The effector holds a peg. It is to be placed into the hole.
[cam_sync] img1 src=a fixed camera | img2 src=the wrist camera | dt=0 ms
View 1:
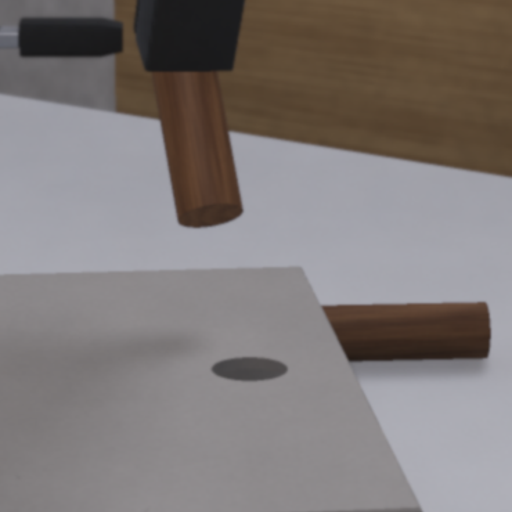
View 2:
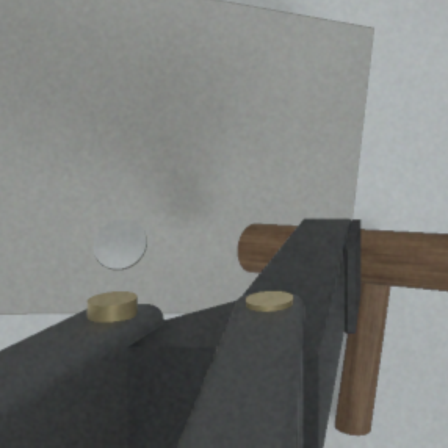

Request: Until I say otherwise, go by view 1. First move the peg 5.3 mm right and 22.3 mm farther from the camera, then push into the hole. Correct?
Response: No. That move goes the wrong way. Tilt the peg's rear end 10° right and 34° closer to the camera, pivoting on its tip. Move the peg 5.3 mm right and 22.3 mm closer to the camera. Then guide it straight in.
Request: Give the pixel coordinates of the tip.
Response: (210, 215)
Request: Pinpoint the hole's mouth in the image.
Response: (249, 368)
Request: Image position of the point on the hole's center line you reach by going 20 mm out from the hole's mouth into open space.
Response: (250, 221)
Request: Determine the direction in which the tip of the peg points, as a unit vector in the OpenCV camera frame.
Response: [0.19, 0.94, -0.29]
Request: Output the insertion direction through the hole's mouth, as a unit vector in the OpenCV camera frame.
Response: [-0.02, 0.96, 0.27]
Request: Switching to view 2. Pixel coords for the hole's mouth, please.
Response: (120, 244)
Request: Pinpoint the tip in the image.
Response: (253, 247)
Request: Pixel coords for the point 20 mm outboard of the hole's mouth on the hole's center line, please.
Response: (131, 266)
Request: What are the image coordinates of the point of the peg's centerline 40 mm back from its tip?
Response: (438, 261)
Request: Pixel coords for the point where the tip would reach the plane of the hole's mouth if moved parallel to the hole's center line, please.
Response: (235, 234)
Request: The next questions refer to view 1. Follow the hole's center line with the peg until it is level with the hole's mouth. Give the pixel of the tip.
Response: (210, 319)
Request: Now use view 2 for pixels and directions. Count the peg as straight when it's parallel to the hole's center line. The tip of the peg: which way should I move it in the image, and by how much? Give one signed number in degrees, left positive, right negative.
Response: -35°
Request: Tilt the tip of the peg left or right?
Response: Right
